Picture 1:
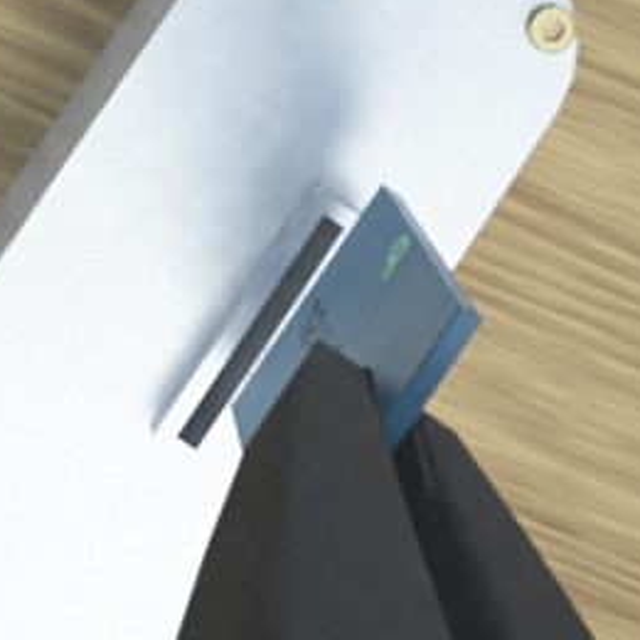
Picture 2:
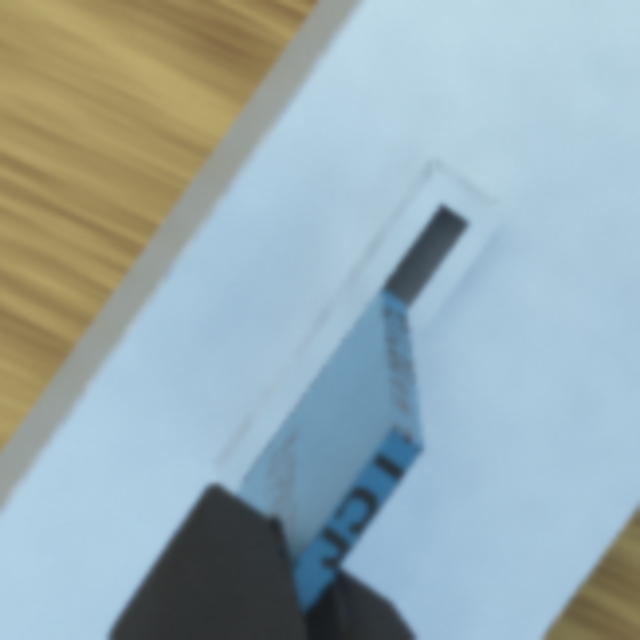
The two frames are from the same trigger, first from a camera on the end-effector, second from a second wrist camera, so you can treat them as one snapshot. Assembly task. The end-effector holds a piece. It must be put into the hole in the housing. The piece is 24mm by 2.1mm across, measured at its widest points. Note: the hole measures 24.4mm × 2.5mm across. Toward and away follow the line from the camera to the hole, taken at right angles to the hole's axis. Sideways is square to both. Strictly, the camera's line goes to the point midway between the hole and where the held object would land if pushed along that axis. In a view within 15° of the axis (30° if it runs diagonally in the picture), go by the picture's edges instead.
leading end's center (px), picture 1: x=315, y=299
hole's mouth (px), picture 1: x=260, y=332
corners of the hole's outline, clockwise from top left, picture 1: x=324, y=213, x=346, y=228, x=196, y=452, x=174, y=437
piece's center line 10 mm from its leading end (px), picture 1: x=332, y=340
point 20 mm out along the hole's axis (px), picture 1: x=287, y=409
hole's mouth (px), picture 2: x=355, y=353
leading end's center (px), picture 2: x=292, y=439
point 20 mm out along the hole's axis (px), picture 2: x=360, y=454
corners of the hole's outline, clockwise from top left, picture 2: x=441, y=202, x=471, y=223, x=270, y=502, x=241, y=481
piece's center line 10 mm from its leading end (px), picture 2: x=289, y=486
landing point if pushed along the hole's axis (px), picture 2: x=293, y=413
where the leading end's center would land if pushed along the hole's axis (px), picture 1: x=307, y=283

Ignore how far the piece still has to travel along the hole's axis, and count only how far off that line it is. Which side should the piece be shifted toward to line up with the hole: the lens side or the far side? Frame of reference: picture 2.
the lens side

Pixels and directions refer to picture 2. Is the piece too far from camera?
Yes

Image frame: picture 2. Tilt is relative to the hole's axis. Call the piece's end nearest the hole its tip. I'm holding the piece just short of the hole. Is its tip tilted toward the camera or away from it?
Away from the camera.

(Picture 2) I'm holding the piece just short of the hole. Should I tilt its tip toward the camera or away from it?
Toward the camera.

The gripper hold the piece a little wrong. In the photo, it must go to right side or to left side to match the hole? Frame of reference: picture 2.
Right side

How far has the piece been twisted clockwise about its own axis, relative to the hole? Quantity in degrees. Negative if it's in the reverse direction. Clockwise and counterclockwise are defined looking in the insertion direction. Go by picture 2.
0

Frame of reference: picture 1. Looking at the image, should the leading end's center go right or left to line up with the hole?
left

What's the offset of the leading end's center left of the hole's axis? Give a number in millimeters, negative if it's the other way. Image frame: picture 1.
-5.7
